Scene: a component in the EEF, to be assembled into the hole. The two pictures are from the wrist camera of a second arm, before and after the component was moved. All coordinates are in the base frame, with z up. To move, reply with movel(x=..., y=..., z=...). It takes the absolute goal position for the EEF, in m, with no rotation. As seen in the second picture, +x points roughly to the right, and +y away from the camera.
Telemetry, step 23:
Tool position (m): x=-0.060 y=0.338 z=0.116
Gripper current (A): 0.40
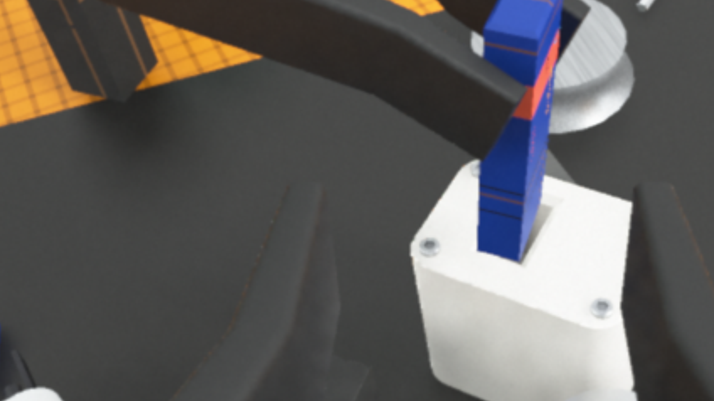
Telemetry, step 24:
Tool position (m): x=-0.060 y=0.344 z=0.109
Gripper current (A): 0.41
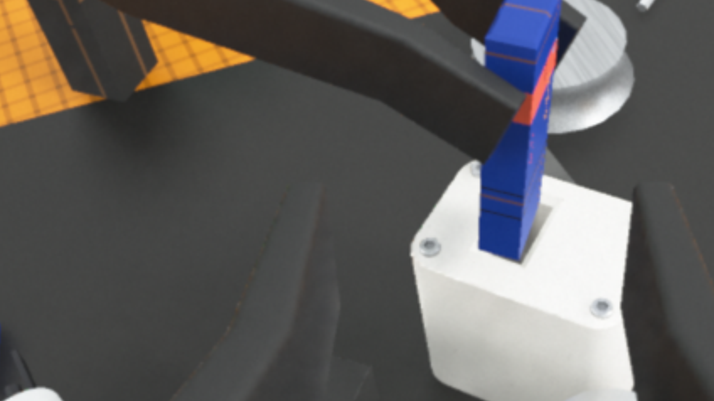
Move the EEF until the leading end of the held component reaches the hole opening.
movel(x=-0.058, y=0.354, z=0.098)
